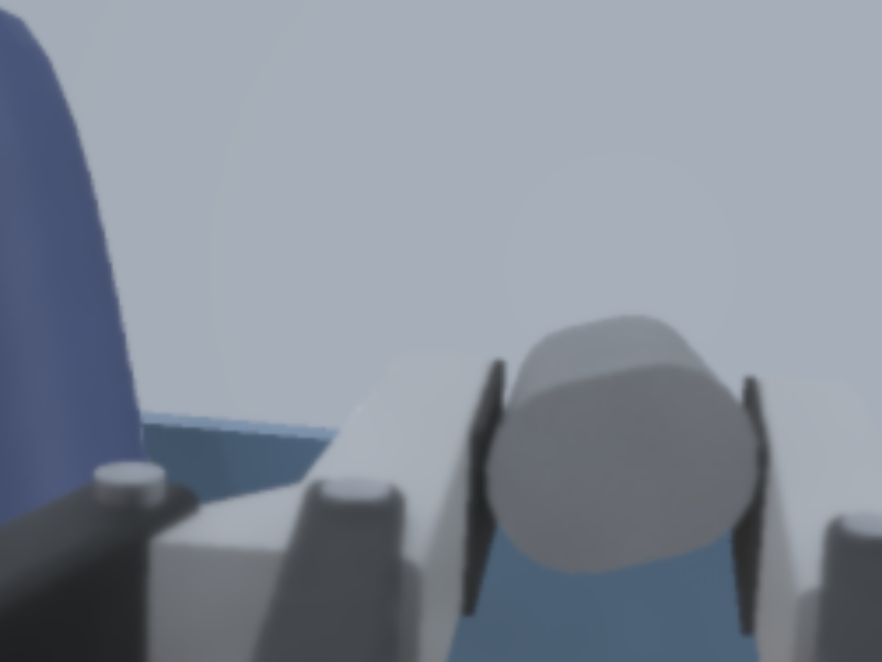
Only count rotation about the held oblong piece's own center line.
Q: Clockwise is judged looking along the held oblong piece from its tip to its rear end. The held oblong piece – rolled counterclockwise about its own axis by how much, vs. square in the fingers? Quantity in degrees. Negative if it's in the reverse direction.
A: -16
